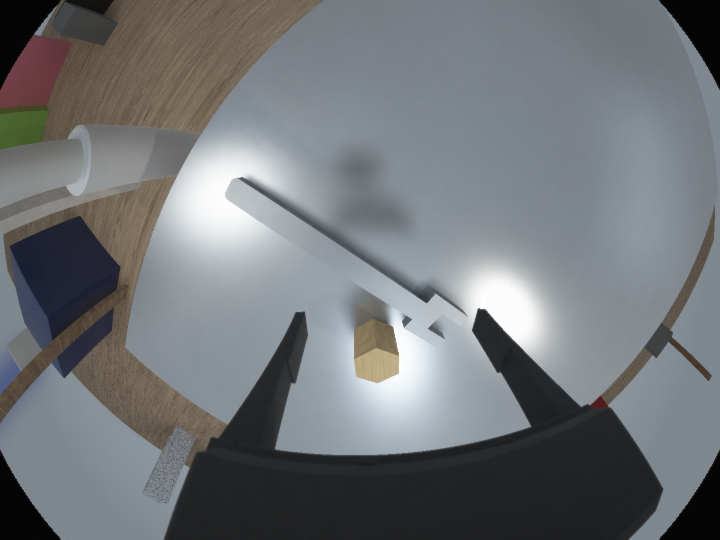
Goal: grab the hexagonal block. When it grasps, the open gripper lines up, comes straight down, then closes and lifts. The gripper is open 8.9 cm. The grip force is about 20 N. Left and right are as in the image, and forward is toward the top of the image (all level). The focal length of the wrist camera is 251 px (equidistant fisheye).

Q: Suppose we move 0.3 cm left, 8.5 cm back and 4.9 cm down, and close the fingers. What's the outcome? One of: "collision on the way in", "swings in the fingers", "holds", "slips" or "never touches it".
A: never touches it

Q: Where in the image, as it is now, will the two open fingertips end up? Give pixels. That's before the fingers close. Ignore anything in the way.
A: (324, 371) and (426, 368)

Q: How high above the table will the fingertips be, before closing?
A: 4.7 cm

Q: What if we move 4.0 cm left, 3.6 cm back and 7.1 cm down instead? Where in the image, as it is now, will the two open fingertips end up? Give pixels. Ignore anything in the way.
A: (279, 308) and (385, 309)

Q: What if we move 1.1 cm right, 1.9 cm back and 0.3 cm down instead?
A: (330, 347) and (480, 340)

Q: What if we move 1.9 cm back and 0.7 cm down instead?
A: (312, 342) and (462, 338)

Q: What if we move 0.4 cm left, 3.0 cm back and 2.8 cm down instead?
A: (312, 336) and (444, 334)

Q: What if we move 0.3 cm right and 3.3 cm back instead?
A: (318, 369) and (465, 363)

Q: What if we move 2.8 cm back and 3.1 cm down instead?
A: (318, 331) and (448, 328)

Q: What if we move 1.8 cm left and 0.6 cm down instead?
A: (276, 315) and (441, 315)
